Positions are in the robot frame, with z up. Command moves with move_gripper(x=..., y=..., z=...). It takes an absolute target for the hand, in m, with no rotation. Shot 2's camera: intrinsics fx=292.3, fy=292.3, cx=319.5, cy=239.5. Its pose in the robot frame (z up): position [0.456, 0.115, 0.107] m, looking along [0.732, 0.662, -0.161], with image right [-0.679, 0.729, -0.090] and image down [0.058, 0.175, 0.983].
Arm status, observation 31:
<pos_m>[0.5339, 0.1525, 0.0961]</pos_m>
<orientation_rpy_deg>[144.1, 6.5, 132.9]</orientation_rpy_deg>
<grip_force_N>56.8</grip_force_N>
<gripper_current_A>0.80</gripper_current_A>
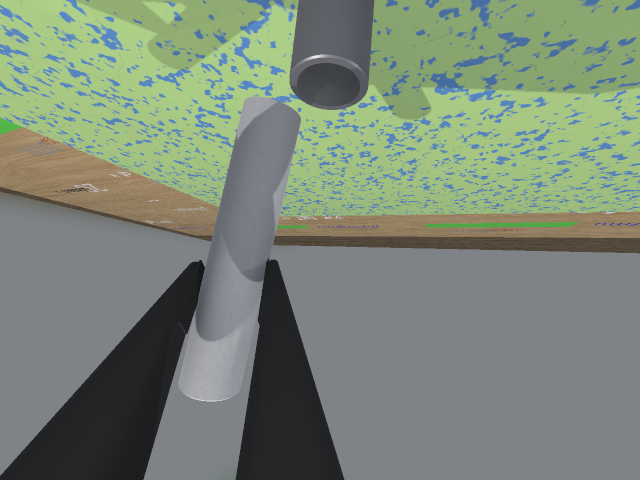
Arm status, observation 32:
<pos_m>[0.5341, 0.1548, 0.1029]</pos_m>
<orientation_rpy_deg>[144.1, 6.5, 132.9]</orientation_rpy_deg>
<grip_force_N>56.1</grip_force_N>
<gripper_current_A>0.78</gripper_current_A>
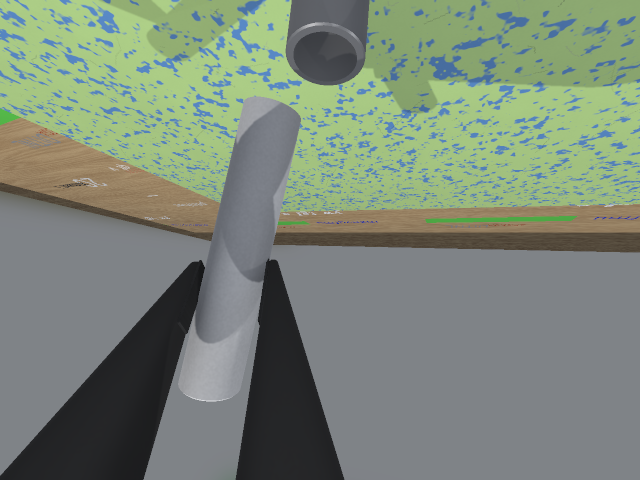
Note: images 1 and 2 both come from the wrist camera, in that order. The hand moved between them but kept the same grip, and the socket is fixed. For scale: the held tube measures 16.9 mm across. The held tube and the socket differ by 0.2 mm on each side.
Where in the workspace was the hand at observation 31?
[0.5339, 0.1525, 0.0961]
